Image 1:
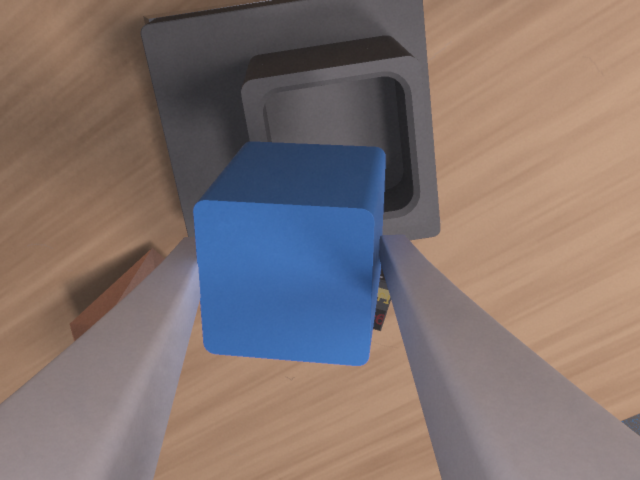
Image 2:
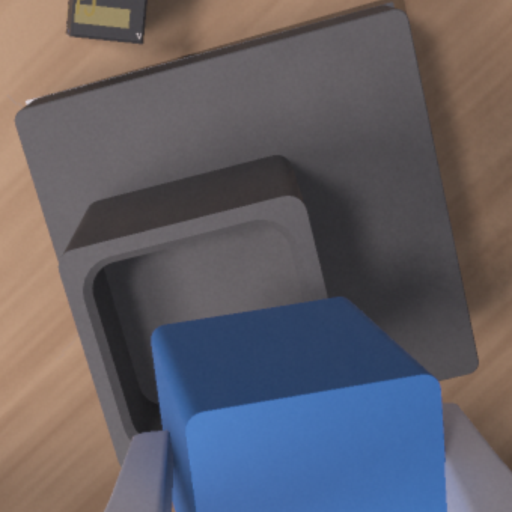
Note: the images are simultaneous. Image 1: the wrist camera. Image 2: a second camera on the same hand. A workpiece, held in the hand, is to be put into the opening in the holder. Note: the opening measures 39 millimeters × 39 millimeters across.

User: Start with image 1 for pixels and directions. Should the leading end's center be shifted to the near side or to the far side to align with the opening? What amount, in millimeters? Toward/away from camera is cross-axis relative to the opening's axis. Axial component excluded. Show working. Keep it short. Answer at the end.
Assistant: Image 1: leading end at (312, 211), opening at (340, 155)
Image 2: leading end at (262, 407), opening at (208, 340)
Let g be the gap along the axis, d the offset away from image 1's camera, and s the offset to the right in image 1
s ≈ -9.4 mm
In image 1 it looks 10.8 mm out along the axis: 0.29 g + 0.95 d + 0.08 s = 10.8
In image 2 it looks 10.1 mm out along the axis: 0.34 g - 0.89 d + 0.3 s = 10.1
Solving: g = 38.8 mm, d = 0.3 mm
Answer: 0.3 mm to the near side
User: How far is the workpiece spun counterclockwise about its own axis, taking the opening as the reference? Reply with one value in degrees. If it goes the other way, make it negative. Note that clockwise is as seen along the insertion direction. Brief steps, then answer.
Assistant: Across its leading end, its midline runs from (244, 208) to (383, 215)
Matched to the opening, that would run from (245, 217) to (382, 206)
So it's rolled about 8° clockwise
Answer: -8
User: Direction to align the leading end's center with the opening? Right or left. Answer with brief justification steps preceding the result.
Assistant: Leading end at (312, 211), opening at (340, 155)
Gap along the axis ≈ 38.5 mm
Pushed straight in, it lands at (307, 162)
Its miss has a component of 33.9 px left
Scale that way ≈ 3.59 px/mm
Offset = 33.9 / 3.59 = 9.4 mm
Answer: right
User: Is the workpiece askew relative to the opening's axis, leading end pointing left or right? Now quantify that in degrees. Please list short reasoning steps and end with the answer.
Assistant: Leading end at (312, 211)
30 mm back along its center line: (289, 270)
If it were straight, that would be at (318, 268)
The difference has a component of 29.0 px left
At about 5.24 px/mm, that's 29.0 / 5.24 = 5.5 mm
Its rear end leans asin(5.5 / 30) = 11° that way, so its leading end points right
Answer: 11° right
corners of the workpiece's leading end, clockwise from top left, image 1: (241, 140), (386, 146), (380, 278), (247, 269)
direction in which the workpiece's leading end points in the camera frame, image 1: [0.14, -0.41, 0.90]
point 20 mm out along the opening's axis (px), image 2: (207, 380)
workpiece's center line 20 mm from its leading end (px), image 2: (292, 458)
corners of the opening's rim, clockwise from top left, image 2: (84, 271), (283, 221), (329, 408), (139, 452)
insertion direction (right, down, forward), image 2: [0.03, -0.28, 0.96]
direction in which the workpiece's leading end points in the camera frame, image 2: [-0.15, -0.24, 0.96]
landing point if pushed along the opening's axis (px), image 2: (255, 326)
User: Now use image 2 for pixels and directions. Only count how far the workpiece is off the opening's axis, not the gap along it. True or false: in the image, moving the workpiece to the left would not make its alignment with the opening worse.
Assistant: True
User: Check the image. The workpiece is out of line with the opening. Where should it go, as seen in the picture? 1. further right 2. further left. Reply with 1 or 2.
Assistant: 2
